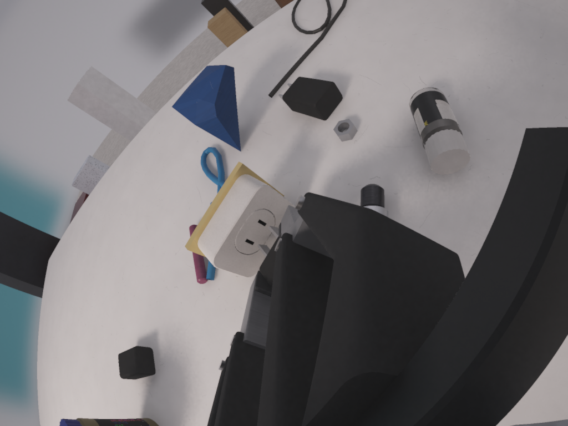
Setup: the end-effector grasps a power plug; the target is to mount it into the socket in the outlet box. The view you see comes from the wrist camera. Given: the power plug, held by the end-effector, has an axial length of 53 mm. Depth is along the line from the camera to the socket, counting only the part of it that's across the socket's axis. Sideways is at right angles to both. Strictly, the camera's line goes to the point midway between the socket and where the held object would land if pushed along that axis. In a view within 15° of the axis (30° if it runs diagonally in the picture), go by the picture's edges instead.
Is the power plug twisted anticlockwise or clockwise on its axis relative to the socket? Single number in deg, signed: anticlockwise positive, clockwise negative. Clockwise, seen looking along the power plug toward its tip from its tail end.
14

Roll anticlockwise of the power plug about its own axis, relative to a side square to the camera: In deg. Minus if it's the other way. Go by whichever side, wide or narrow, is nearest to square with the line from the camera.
29

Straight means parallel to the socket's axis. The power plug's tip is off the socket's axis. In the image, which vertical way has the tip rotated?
Up

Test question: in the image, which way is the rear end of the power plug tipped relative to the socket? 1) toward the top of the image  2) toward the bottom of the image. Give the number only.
2

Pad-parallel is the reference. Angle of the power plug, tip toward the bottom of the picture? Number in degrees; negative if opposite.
-8

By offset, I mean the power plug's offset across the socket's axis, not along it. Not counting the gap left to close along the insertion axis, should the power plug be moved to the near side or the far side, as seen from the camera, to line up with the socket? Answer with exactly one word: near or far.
near
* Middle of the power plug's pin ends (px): [266, 236]
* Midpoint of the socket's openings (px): [255, 232]
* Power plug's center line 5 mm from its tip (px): [271, 241]
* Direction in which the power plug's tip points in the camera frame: [-0.53, -0.53, 0.66]
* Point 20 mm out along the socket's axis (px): [278, 250]
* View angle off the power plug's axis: 50°
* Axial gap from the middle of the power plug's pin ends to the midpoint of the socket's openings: 3 mm
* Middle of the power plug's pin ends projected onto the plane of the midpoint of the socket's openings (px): [263, 233]
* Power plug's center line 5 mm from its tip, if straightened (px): [272, 240]
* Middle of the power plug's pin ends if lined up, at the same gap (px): [259, 235]
